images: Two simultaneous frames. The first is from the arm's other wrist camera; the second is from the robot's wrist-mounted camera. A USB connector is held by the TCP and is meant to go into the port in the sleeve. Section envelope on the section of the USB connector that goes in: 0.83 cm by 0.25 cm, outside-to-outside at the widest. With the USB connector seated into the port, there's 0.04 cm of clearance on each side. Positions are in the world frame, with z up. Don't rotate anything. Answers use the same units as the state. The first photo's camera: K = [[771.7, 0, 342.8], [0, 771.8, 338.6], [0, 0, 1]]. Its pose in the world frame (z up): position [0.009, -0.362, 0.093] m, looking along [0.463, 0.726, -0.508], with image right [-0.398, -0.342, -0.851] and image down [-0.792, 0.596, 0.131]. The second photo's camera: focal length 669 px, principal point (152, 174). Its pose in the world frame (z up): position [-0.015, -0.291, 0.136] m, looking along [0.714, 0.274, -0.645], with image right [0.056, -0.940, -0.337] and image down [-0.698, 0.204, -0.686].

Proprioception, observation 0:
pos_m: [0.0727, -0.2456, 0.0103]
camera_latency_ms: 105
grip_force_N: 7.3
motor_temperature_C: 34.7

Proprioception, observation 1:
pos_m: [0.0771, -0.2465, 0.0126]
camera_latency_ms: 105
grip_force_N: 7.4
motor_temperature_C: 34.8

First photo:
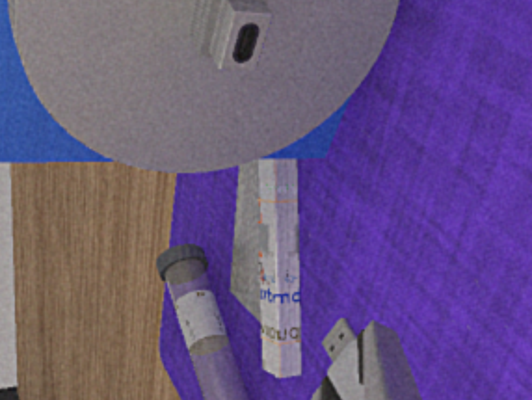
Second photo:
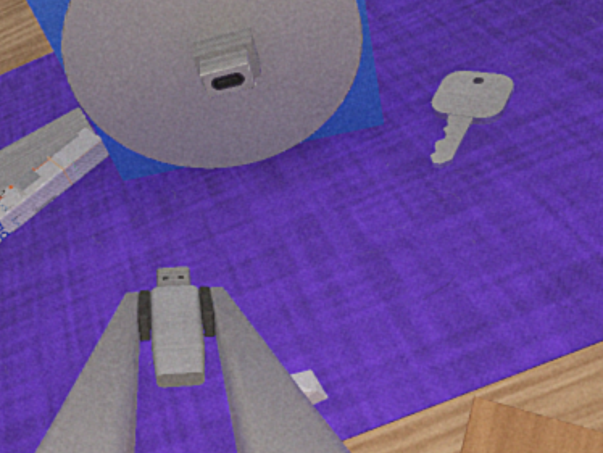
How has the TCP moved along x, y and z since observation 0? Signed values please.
[0.0044, -0.0009, 0.0023]

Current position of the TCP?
[0.0771, -0.2465, 0.0126]

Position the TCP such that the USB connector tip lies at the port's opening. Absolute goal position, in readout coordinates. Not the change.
[0.1538, -0.2610, 0.0080]
